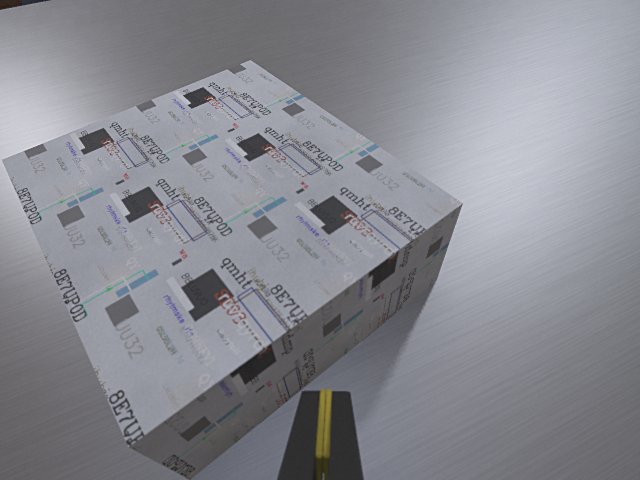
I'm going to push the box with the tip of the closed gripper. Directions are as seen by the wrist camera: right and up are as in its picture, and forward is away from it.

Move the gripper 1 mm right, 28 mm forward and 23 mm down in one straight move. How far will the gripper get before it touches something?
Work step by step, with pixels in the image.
Path of the gripper's tip: [326, 399] to [328, 428]
Height above the table: 48 mm to 12 mm
Nothing is in the way.
Answer: All the way

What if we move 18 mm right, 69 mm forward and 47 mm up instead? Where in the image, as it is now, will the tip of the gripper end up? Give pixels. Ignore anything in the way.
[359, 253]

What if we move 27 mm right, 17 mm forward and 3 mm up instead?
[396, 374]
